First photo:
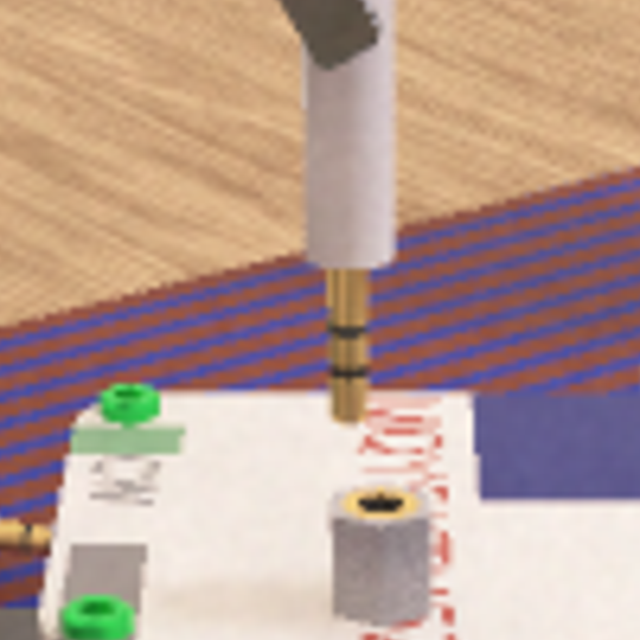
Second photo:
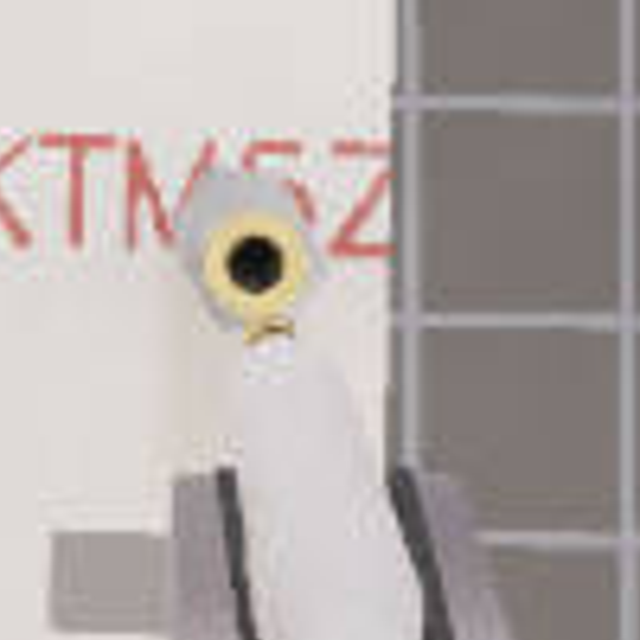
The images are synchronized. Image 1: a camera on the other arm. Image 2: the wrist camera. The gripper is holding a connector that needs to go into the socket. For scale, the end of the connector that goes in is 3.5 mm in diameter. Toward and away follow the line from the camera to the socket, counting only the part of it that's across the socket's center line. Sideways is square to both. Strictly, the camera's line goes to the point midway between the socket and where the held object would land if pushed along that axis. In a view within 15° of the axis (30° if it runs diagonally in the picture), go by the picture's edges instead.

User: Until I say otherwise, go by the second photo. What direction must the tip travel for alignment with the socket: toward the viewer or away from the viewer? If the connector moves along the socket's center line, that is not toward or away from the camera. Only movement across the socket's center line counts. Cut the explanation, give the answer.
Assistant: toward
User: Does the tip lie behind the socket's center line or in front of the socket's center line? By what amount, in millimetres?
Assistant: 2.5 mm behind
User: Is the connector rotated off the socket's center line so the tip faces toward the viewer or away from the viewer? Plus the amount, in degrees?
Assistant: 2.0° away
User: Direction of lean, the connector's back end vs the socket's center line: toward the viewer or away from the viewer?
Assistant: toward
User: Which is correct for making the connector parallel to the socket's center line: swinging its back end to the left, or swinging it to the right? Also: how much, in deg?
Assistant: 2.8° right
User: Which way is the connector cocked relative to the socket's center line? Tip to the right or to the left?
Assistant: right
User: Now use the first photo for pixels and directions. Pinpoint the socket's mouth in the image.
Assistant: [380, 503]
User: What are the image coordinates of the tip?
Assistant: [348, 421]
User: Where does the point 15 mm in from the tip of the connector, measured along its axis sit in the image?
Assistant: [348, 245]
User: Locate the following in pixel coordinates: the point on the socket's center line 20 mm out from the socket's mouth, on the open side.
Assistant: [379, 279]
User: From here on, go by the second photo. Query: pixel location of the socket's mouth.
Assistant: [255, 263]
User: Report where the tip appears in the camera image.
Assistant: [270, 337]
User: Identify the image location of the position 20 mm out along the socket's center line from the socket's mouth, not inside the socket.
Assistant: [296, 349]
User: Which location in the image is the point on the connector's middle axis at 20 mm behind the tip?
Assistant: [294, 434]
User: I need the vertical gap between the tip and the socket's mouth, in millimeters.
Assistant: 7.6
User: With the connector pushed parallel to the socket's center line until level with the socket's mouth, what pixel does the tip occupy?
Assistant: [255, 305]
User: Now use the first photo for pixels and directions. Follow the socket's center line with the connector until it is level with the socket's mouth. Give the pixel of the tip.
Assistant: [349, 504]
